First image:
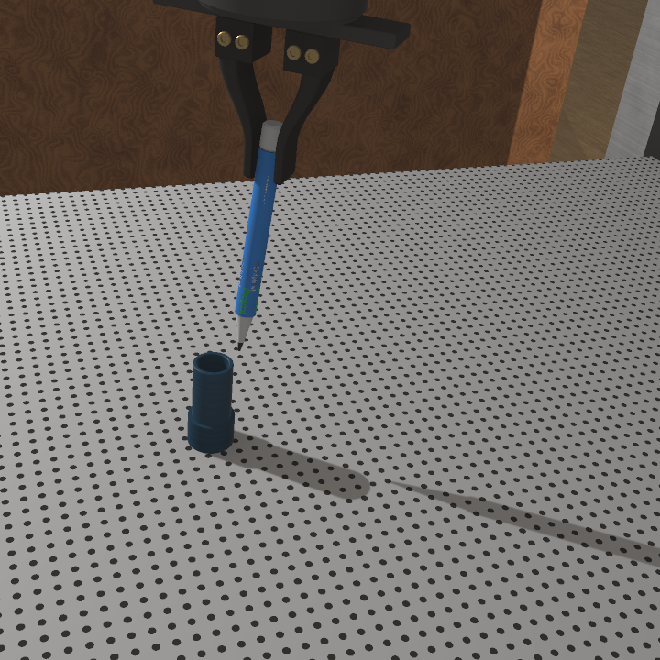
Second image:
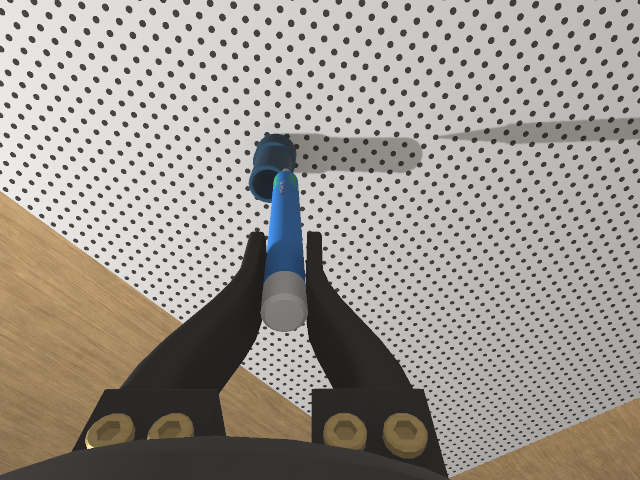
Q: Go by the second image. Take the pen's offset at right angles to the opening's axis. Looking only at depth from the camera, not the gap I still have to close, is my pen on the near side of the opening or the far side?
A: It's on the near side.
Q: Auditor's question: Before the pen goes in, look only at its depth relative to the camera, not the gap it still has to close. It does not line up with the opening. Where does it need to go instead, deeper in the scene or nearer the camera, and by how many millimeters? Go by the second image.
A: Deeper in the scene, 12.3 mm
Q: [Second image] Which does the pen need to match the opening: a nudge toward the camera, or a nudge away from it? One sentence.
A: It needs a nudge away from the camera.
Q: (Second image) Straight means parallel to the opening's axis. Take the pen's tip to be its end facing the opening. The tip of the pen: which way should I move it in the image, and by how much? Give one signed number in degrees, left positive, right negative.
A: -2°
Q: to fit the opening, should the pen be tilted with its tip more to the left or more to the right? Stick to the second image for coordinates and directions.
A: right
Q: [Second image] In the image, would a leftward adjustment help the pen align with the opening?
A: Yes
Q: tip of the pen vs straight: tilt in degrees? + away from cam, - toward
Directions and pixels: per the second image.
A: +5°
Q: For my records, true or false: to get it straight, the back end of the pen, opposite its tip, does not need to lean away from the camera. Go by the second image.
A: False
